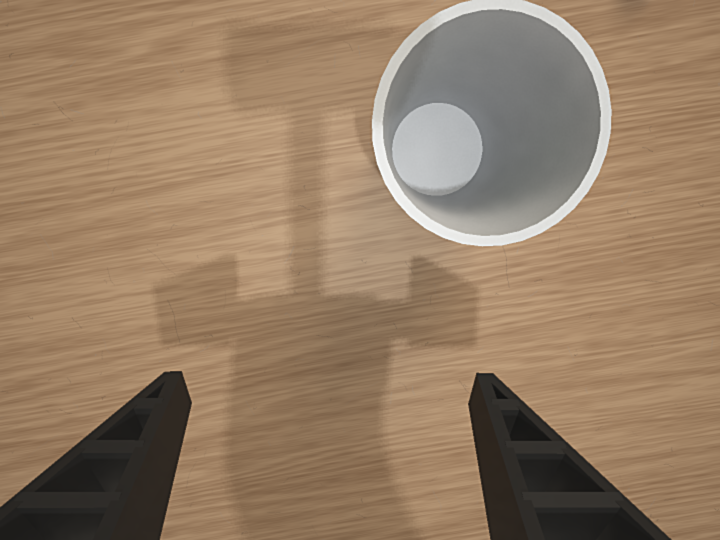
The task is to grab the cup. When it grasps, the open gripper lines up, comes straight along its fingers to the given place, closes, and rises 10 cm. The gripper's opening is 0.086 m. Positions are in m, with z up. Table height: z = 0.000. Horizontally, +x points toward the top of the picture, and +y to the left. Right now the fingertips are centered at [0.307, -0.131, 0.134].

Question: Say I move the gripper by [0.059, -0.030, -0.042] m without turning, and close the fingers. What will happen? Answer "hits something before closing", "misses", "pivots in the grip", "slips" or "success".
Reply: hits something before closing

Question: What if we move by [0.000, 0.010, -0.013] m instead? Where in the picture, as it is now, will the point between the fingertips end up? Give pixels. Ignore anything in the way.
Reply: [302, 372]

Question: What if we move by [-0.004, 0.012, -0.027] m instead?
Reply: [298, 369]

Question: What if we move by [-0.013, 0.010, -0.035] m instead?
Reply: [308, 384]

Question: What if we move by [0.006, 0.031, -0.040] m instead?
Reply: [252, 332]
